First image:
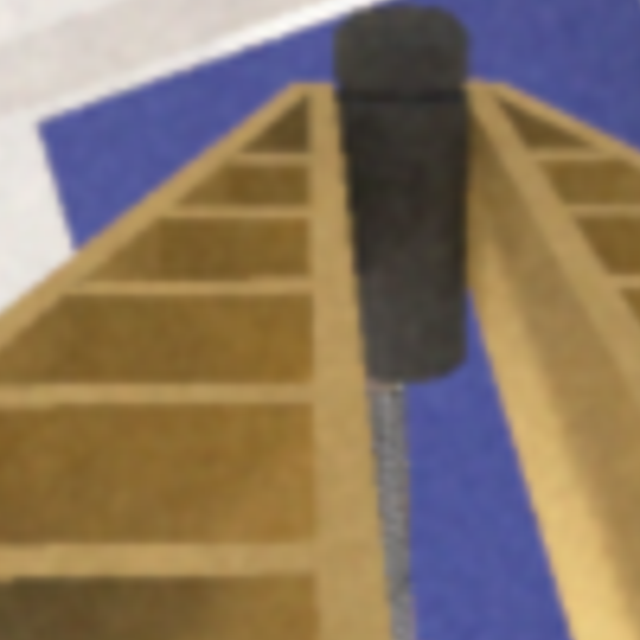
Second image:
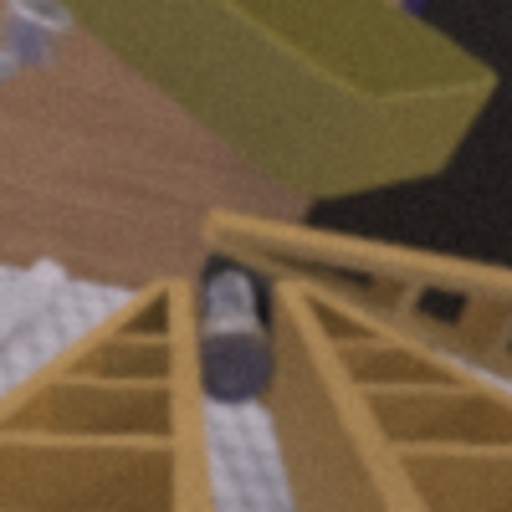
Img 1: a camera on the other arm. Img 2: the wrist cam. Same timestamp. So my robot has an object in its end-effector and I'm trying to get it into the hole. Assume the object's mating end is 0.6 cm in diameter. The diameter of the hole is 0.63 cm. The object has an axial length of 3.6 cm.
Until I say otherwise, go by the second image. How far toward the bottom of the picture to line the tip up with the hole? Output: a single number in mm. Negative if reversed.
4

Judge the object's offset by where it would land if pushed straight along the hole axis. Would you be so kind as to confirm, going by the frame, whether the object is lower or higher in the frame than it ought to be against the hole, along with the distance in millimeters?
Higher, 4 mm

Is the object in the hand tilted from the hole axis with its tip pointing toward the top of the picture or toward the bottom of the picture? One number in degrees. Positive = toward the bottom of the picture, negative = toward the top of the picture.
0

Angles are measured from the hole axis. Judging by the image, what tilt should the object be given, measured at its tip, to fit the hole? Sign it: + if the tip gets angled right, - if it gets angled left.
-2°

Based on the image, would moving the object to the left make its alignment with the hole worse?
Yes
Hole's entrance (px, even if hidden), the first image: (402, 358)
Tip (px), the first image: (372, 378)
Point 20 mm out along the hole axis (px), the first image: (402, 571)
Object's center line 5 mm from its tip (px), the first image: (374, 430)
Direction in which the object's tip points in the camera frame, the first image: [-0.03, -0.96, -0.27]
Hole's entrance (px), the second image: (244, 316)
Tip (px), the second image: (229, 295)
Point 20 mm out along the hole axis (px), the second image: (253, 352)
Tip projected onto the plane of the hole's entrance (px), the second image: (228, 290)
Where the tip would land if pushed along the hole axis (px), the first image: (372, 341)
